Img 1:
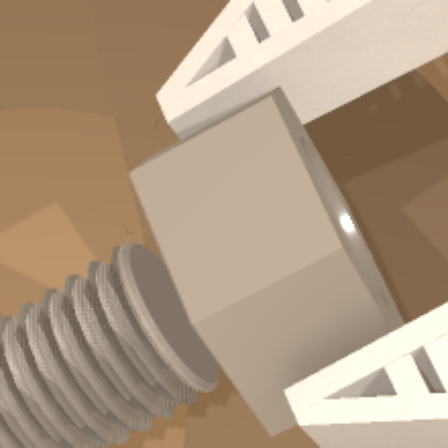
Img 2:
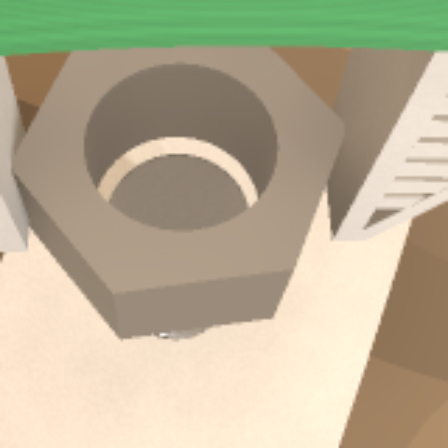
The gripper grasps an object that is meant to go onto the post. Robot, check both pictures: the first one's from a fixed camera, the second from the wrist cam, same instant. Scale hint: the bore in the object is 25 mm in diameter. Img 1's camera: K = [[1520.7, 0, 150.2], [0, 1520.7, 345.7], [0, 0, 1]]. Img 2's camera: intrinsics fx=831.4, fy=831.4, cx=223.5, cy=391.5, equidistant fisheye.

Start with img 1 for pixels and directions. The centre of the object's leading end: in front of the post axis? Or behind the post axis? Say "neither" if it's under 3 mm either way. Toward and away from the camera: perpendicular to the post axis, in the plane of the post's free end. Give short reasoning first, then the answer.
Img 1: leading end at [207, 291], post at [175, 313]
Img 2: leading end at [177, 208], post at [178, 219]
Let g be the gap along the axis, d the offset away from img 1's camera, and s the offset downward in img 1
s ≈ -0.3 mm
In img 1 it looks 5.3 mm out along the axis: 0.96 g + 0.27 d = 5.3
In img 2 it looks 1.6 mm out along the axis: 0.32 g + 0.78 d + 0.53 s = 1.6
Solving: g = 5.5 mm, d = 0.0 mm
Final answer: neither
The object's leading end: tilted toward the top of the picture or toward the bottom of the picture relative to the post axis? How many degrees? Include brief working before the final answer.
Leading end at [207, 291]
20 mm back along its center line: [341, 222]
If it were straight, that would be at [335, 214]
The difference has a component of 9.6 px toward the bottom of the picture
At about 7.65 px/mm, that's 9.6 / 7.65 = 1.3 mm
Its rear end leans asin(1.3 / 20) = 4° that way, so its leading end points toward the top of the picture
Final answer: Up, 4 degrees
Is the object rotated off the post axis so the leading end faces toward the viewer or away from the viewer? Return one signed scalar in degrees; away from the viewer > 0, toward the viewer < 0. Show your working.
If it were straight, the object would be seen about 76° from end-on
It's seen about 80° from end-on
Its rear end leans 80 - 76 = 4° away from the viewer, so its leading end points toward the viewer
Final answer: -4
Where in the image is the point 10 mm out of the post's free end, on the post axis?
[237, 276]
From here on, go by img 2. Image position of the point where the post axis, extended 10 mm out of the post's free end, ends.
[178, 197]
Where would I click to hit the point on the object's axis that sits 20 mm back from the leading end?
[181, 143]
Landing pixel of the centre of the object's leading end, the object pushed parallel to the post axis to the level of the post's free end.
[176, 220]
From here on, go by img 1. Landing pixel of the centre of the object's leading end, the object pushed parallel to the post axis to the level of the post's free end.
[174, 311]
